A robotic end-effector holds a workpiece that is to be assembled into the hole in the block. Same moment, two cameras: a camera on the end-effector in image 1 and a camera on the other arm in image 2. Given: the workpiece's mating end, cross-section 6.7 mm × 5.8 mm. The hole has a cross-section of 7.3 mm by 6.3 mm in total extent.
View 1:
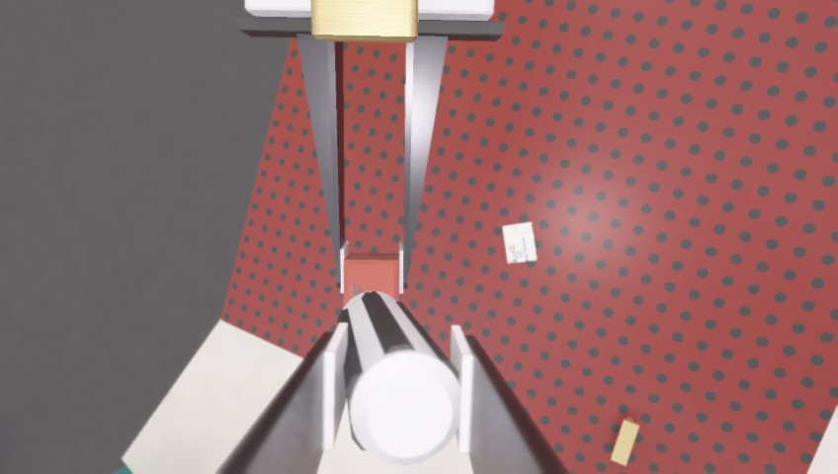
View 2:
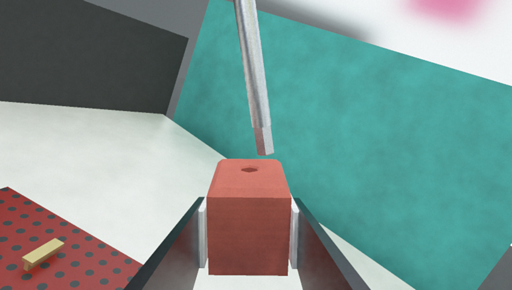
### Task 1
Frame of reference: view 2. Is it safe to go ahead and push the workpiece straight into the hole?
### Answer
Not yet. Swing the workpiece's tail end 9° to the right, pivoting on its tip. Shift the workpiece 6 mm to the left and 9 mm further from the camera. Then slide it straight in.
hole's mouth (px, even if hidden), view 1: (370, 304)
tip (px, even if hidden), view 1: (357, 288)
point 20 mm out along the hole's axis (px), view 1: (367, 313)
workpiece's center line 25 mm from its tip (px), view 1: (361, 298)
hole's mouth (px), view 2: (249, 168)
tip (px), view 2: (265, 153)
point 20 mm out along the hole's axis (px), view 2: (249, 117)
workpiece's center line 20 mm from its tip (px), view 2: (257, 96)
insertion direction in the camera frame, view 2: [-0.01, 0.97, 0.26]
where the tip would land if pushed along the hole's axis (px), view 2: (265, 177)
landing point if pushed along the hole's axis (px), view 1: (359, 285)
